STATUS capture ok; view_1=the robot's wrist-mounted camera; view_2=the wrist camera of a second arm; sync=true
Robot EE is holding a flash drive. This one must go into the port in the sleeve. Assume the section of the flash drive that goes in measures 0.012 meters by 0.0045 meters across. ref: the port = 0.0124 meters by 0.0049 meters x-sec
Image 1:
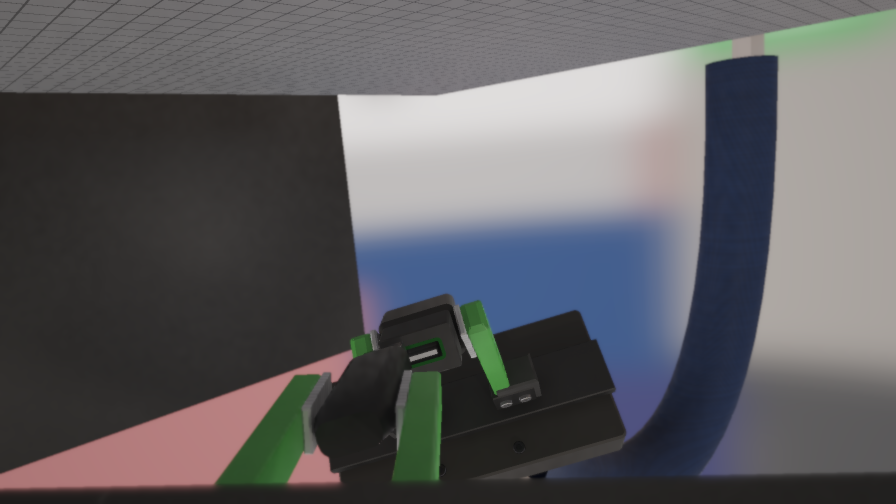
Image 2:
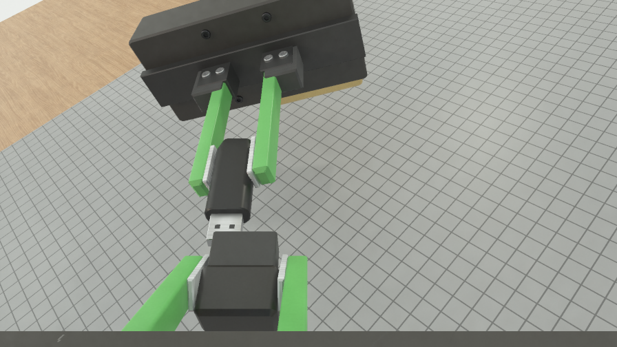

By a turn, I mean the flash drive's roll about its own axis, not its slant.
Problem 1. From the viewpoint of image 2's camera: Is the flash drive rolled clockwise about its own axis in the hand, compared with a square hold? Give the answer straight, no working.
Yes
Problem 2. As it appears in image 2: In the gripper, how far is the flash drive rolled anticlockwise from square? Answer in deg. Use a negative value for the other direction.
-17
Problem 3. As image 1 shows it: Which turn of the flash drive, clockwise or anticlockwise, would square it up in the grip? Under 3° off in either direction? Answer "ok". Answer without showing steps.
Clockwise
